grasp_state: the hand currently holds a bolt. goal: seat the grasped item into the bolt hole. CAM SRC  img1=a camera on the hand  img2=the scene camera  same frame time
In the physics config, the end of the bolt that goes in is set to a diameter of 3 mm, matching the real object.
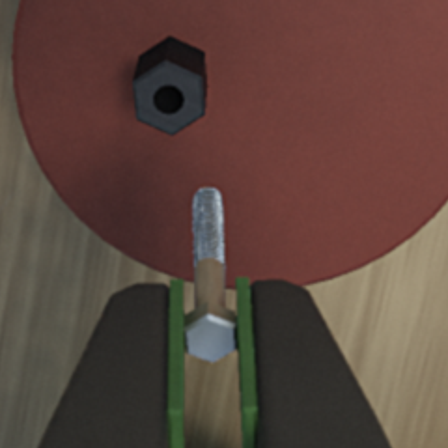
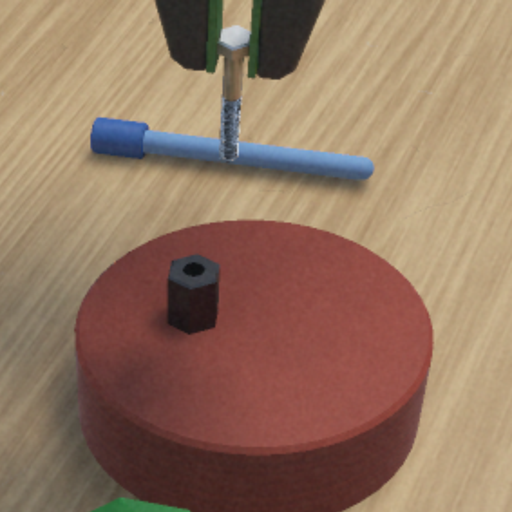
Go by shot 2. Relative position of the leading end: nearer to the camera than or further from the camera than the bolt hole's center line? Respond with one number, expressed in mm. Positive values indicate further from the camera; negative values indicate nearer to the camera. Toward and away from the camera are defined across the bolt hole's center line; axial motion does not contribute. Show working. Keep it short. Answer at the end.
Shot 2: leading end at (228, 155), bolt hole at (194, 269)
Shot 1: leading end at (207, 199), bolt hole at (168, 99)
Let g be the gap along the axis, d the offset away from shot 2's camera, and s the offset to the right in shot 2
s ≈ 4.9 mm
In shot 2 it looks 17.5 mm out along the axis: 0.79 g + 0.62 d - 0.01 s = 17.5
In shot 1 it looks 9.5 mm out along the axis: 0.34 g - 0.89 d - 0.31 s = 9.5
Solving: g = 24.6 mm, d = -3.0 mm
Answer: -3.0

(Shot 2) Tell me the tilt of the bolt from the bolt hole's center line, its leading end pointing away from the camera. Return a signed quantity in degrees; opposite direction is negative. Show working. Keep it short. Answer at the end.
If it were straight, the bolt would be seen about 56° from end-on
It's seen about 46° from end-on
Its rear end leans 56 - 46 = 10° nearer to the camera, so its leading end points further from the camera
Answer: 10

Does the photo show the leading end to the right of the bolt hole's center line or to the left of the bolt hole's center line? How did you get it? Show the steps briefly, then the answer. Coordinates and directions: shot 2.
Leading end at (228, 155), bolt hole at (194, 269)
Gap along the axis ≈ 24.6 mm
Pushed straight in, it lands at (222, 280)
Its miss has a component of 29.0 px to the right
Scale that way ≈ 5.91 px/mm
Offset = 29.0 / 5.91 = 4.9 mm
Answer: right

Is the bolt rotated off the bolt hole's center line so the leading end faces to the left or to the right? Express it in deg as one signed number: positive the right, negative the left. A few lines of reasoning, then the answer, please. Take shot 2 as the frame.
Leading end at (228, 155)
20 mm back along its center line: (234, 51)
If it were straight, that would be at (233, 36)
The difference has a component of 1.1 px to the right
At about 6.97 px/mm, that's 1.1 / 6.97 = 0.2 mm
Its rear end leans asin(0.2 / 20) = 1° that way, so its leading end points to the left
Answer: -1
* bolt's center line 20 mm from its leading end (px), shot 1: (210, 322)
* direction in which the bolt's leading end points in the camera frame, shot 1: [-0.03, -0.42, 0.91]
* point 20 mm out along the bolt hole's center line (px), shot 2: (196, 169)
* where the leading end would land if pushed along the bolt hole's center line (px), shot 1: (213, 115)
